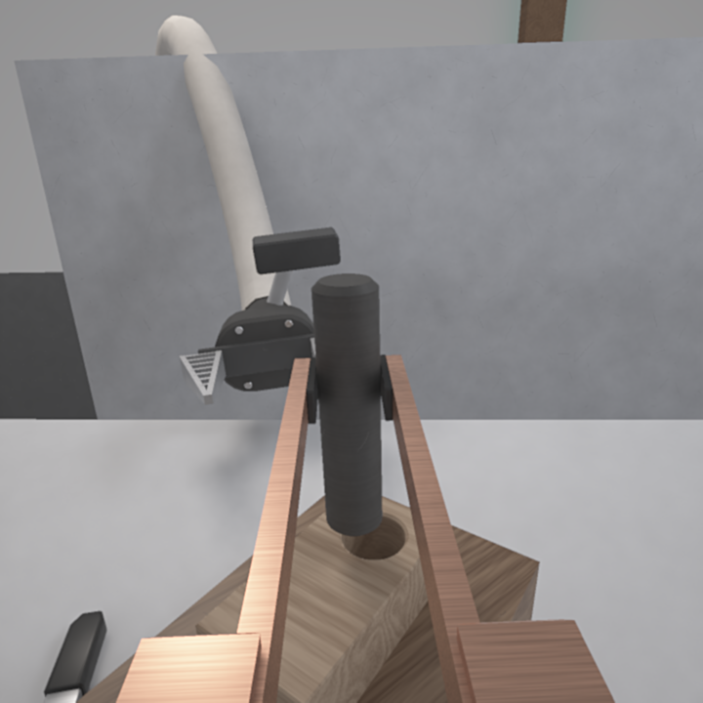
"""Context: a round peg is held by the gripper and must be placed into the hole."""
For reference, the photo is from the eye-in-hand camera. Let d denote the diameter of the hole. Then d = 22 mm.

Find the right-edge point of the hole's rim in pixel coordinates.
(405, 533)
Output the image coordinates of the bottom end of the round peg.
(354, 521)
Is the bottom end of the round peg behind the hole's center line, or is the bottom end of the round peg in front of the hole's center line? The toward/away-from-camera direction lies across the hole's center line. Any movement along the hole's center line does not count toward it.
In front
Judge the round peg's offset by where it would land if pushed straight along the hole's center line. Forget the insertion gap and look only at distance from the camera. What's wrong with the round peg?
Too close to the camera.
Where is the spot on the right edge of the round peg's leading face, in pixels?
(376, 520)
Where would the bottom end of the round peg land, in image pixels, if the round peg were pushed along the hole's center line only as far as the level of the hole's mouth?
(355, 547)
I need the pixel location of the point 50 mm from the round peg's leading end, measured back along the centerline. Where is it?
(348, 380)
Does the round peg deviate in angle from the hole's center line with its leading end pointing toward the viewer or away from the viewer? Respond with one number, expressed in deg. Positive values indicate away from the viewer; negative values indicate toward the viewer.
0.5
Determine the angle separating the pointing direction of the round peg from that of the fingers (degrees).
90.0°
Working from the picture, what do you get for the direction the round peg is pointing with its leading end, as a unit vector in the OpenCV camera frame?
[0.03, 0.93, 0.37]
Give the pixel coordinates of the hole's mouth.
(373, 534)
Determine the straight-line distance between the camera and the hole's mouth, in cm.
18.5 cm
